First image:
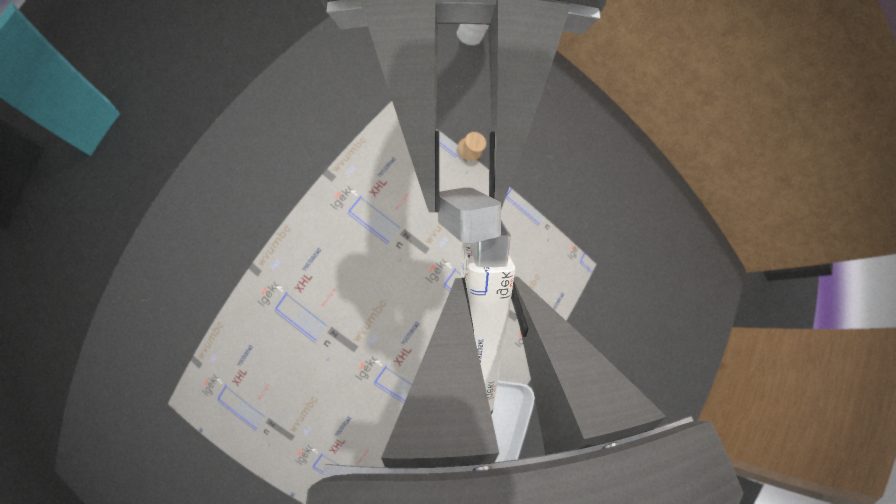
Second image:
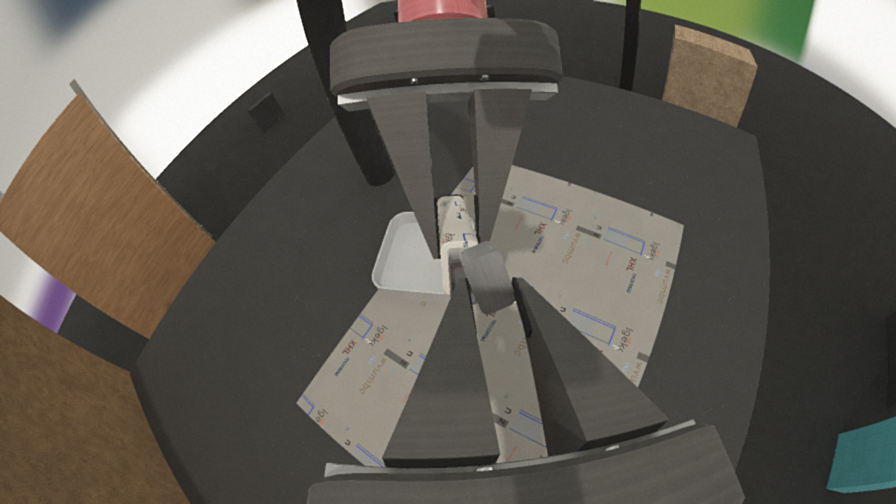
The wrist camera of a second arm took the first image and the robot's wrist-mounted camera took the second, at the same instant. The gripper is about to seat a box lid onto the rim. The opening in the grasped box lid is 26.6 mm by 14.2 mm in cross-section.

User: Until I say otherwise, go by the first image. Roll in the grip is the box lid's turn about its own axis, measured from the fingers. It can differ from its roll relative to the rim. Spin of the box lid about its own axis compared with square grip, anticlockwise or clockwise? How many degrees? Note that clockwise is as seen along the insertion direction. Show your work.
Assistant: Across its leading end, its midline runs from (448, 232) to (486, 224)
Square in the fingers, that would run from (447, 228) to (488, 226)
So it's rolled about 23° anticlockwise
=> anticlockwise, 23 degrees
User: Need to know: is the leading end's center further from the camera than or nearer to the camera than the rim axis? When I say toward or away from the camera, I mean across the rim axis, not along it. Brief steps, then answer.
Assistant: The first image: leading end at (467, 227), rim at (489, 225)
The second image: leading end at (484, 271), rim at (463, 283)
Let g be the gap along the axis, d the offset away from the first image's camera, and s the offset to the right in the first image
s ≈ -9.1 mm
In the first image it looks -1.7 mm out along the axis: 0.94 g + 0.35 d + 0.01 s = -1.7
In the second image it looks -3.6 mm out along the axis: 0.49 g + 0.83 d - 0.26 s = -3.6
Solving: g = 1.2 mm, d = -7.9 mm
=> nearer
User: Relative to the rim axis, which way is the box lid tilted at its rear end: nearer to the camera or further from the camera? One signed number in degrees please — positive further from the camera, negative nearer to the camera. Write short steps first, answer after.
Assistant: Leading end at (467, 227)
10 mm back along its center line: (467, 205)
If it were straight, that would be at (468, 205)
The difference has a component of 0.1 px nearer to the camera
At about 0.73 px/mm, that's 0.1 / 0.73 = 0.1 mm
Its rear end leans asin(0.1 / 10) = 1° that way, so its leading end points further from the camera
=> -1
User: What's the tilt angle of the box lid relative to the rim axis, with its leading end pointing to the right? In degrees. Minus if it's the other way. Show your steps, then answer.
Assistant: Leading end at (467, 227)
10 mm back along its center line: (467, 205)
If it were straight, that would be at (468, 205)
The difference has a component of 1.9 px to the left
At about 2.46 px/mm, that's 1.9 / 2.46 = 0.8 mm
Its rear end leans asin(0.8 / 10) = 5° that way, so its leading end points to the right
=> 5
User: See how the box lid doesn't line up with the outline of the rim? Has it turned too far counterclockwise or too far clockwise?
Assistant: counterclockwise
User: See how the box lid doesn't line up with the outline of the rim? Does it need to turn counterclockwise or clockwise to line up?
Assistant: clockwise
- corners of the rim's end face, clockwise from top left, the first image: (469, 215), (498, 215), (511, 236), (478, 237)
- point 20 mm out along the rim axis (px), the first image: (492, 181)
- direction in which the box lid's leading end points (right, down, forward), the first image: [0.06, 0.90, 0.44]
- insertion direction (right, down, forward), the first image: [-0.02, 0.90, 0.43]
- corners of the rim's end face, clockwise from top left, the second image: (447, 259), (476, 257), (477, 304), (450, 306)
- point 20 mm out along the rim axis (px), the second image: (467, 304)
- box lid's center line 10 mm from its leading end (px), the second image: (489, 281)
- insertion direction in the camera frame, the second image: [-0.04, -0.40, 0.92]
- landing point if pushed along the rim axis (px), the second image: (484, 270)
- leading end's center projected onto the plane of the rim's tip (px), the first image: (467, 230)
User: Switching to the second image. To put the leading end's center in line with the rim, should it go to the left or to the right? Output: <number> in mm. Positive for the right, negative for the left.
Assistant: -11.3
